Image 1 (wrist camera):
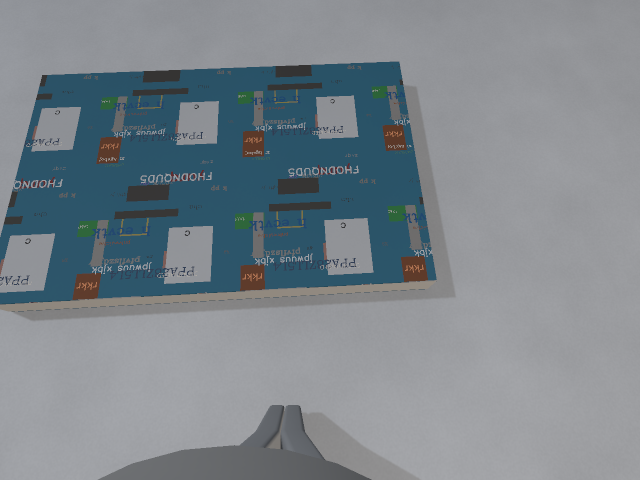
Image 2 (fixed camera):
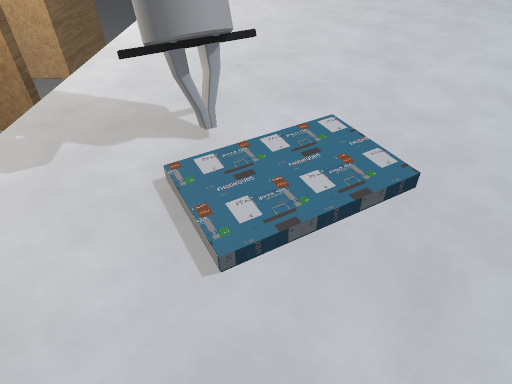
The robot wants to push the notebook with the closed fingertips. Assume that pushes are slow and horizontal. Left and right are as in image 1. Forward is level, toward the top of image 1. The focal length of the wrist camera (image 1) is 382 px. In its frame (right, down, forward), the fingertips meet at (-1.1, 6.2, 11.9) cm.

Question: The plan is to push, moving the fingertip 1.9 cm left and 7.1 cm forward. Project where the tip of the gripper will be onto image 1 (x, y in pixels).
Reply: (239, 228)

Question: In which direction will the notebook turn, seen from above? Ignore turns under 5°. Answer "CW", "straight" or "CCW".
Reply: straight
